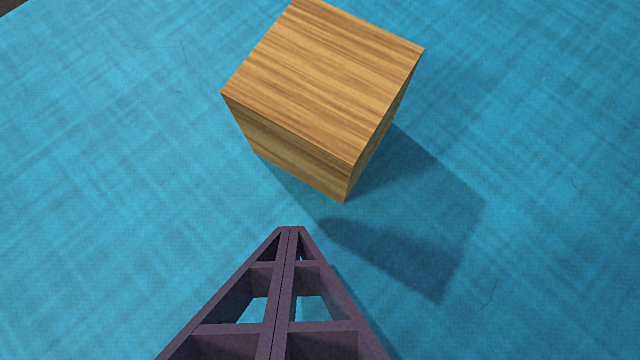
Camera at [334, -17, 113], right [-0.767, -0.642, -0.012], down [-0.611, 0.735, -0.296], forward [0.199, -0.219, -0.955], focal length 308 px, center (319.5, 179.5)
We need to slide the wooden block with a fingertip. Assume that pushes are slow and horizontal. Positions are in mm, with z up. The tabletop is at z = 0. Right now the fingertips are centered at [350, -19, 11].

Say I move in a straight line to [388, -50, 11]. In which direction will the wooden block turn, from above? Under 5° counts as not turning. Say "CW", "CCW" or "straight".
CW

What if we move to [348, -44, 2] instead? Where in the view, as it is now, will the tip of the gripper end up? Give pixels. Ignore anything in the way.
[340, 193]

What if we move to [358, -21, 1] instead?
[279, 223]
